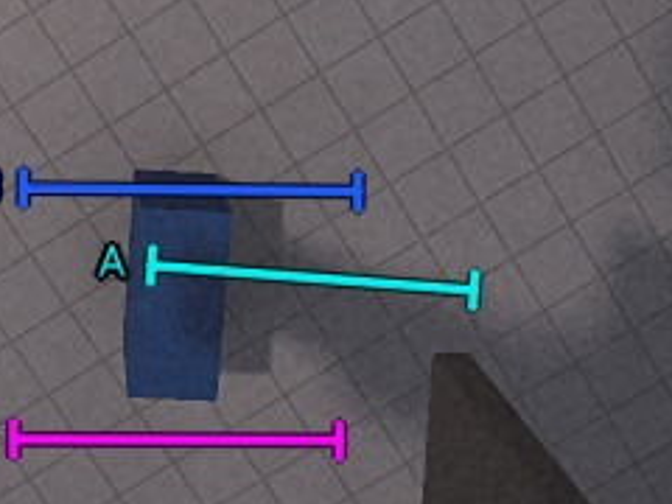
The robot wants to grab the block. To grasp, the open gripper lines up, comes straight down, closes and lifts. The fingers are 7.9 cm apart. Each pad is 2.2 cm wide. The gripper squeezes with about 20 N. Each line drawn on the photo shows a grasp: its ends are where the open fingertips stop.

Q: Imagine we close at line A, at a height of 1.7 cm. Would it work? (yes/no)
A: no
